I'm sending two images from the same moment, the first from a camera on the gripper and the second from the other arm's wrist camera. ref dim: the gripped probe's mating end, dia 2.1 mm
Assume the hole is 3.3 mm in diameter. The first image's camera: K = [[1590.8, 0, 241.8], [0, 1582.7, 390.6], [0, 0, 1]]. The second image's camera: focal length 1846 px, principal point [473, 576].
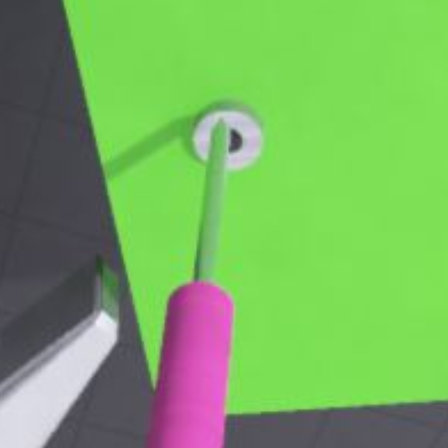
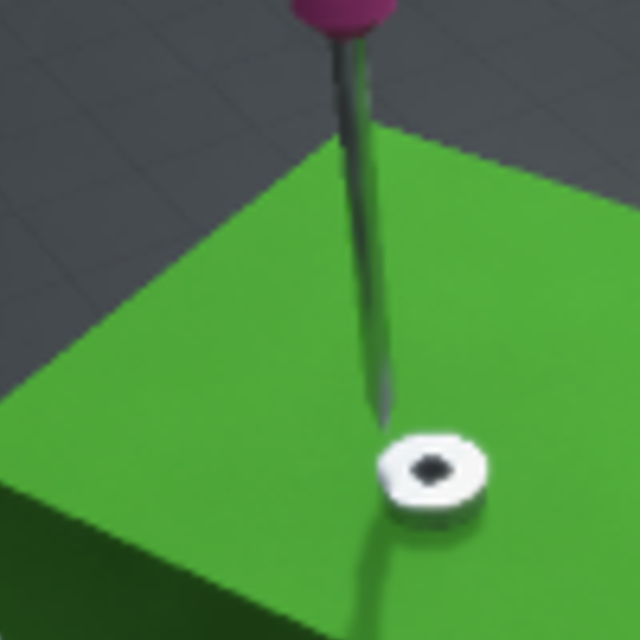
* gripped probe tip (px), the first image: [222, 117]
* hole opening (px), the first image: [228, 140]
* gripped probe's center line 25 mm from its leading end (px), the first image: [206, 255]
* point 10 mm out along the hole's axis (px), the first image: [222, 192]
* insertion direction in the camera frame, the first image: [0.05, -0.66, 0.75]
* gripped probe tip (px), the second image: [383, 432]
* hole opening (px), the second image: [431, 469]
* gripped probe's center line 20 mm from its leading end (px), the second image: [361, 193]
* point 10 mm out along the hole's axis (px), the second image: [424, 358]
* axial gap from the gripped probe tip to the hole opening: 2 mm
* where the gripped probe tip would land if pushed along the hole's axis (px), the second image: [385, 450]
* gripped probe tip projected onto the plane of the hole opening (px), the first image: [223, 109]

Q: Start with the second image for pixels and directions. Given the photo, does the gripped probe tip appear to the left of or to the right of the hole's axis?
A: left

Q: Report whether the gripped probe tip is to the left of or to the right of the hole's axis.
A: left

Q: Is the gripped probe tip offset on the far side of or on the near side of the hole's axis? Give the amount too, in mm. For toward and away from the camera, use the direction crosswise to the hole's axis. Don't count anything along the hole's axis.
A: 2 mm to the far side

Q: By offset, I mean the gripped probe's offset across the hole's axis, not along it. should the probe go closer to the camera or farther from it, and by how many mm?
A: closer to the camera, 2 mm

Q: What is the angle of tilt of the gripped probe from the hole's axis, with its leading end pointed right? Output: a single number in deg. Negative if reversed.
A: 0.0

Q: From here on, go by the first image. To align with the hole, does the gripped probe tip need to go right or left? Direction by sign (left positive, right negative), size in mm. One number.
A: -1

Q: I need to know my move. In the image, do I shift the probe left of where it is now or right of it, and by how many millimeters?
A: Right of it, 1 mm
